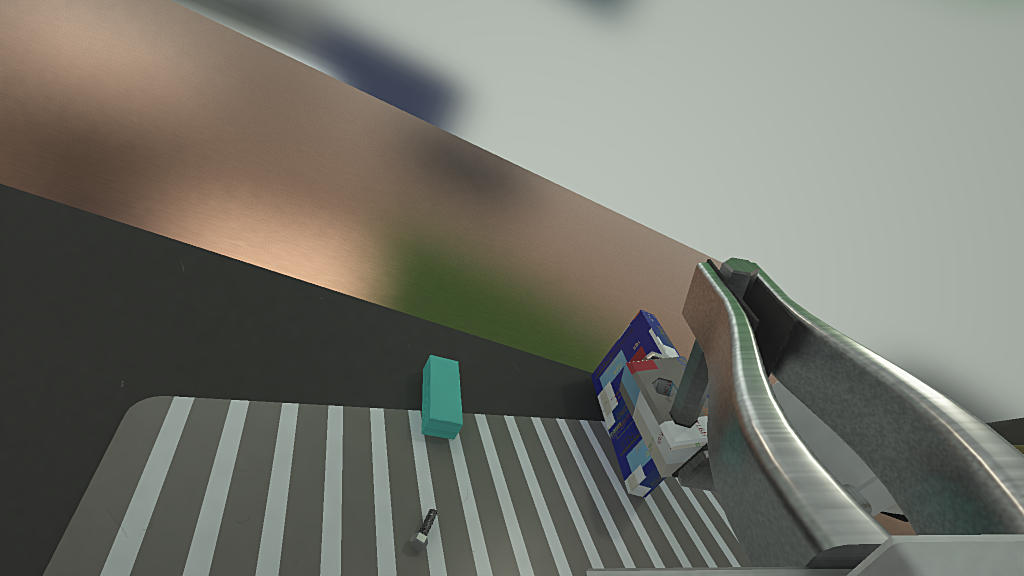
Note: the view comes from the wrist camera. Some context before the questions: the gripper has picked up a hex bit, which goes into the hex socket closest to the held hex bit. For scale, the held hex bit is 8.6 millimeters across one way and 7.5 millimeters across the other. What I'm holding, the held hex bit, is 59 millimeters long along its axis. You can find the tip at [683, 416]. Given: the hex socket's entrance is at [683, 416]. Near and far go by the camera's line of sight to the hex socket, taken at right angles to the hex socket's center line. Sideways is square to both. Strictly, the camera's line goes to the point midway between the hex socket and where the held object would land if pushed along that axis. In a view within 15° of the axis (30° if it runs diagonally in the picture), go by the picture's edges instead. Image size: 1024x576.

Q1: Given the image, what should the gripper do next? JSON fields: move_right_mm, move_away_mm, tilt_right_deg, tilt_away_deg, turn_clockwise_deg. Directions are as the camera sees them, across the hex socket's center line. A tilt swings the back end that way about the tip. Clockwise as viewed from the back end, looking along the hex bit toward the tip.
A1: {"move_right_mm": -0.1, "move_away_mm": -0.1, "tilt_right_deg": 0, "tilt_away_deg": 0, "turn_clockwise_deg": 0}
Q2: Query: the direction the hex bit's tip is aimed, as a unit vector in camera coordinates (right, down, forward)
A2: [-0.01, 0.82, 0.57]
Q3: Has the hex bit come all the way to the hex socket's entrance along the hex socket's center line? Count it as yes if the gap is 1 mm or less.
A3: yes
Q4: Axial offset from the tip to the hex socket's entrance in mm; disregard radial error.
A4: 0.2 mm
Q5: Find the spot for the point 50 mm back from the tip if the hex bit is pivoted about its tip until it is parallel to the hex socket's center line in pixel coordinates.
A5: [729, 294]
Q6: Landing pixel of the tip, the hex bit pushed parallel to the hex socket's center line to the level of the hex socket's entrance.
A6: [683, 416]
